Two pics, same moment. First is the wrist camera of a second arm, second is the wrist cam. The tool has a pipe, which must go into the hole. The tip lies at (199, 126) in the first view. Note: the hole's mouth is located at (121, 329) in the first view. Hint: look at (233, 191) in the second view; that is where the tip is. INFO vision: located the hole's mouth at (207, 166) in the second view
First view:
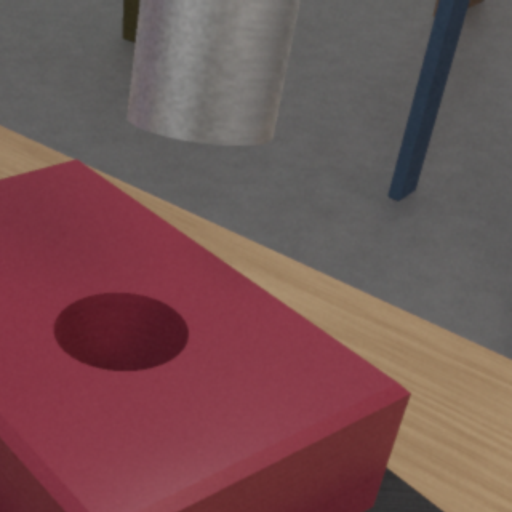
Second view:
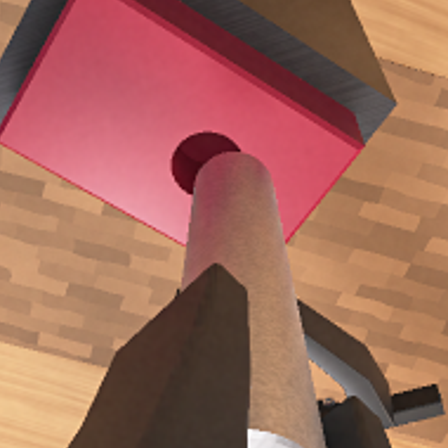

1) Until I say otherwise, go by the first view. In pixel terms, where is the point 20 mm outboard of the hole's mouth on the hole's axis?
(127, 211)
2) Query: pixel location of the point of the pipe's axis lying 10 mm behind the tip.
(212, 47)
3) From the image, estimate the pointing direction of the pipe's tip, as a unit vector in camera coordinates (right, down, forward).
[-0.11, 0.85, 0.51]
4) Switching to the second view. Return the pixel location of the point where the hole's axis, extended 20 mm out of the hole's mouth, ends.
(206, 199)
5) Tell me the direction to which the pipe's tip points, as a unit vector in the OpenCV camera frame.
[0.04, -0.34, 0.94]
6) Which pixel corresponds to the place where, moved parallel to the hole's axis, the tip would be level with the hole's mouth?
(232, 140)
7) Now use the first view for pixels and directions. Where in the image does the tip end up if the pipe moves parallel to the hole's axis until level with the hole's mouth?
(180, 314)
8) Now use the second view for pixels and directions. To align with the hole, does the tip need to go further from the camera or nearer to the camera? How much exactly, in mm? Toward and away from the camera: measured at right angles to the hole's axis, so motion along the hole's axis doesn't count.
Further, 8 mm
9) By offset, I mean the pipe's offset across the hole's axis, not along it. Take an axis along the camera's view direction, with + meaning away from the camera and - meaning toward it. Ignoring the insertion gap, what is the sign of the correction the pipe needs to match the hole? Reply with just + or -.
+
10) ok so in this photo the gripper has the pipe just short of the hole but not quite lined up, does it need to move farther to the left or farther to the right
farther to the left
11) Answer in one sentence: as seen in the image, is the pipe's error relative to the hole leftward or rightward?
Its error is rightward.
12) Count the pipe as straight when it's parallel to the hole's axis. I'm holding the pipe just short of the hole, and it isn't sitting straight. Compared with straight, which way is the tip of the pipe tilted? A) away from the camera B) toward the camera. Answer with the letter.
A
